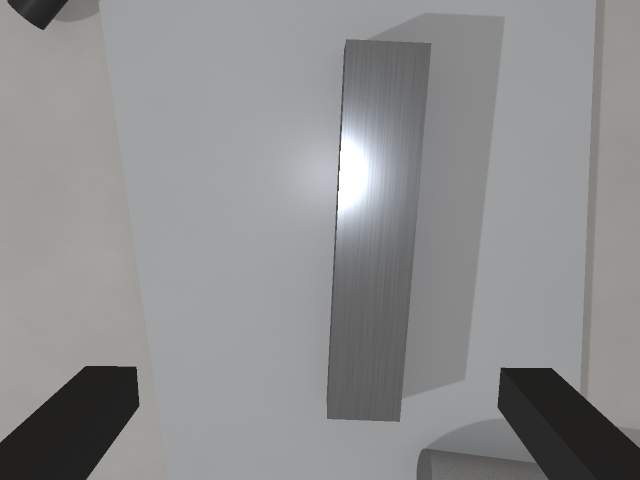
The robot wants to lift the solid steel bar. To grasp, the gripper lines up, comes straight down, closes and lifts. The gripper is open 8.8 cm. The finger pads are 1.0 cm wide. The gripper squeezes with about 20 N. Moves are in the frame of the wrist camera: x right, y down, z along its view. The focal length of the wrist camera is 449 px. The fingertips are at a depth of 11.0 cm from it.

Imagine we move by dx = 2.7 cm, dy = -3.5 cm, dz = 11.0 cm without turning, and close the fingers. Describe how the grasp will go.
It's held firmly, and lifts cleanly.

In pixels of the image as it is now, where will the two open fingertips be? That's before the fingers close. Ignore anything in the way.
(284, 241) and (463, 242)

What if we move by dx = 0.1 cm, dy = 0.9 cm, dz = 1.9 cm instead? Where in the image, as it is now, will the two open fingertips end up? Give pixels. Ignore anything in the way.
(168, 395) and (473, 396)

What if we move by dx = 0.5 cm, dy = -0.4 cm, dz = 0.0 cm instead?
(159, 369) and (517, 370)

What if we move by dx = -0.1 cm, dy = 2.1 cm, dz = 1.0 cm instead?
(151, 448) and (479, 450)

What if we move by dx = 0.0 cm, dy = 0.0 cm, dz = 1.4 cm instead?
(160, 368) and (477, 369)
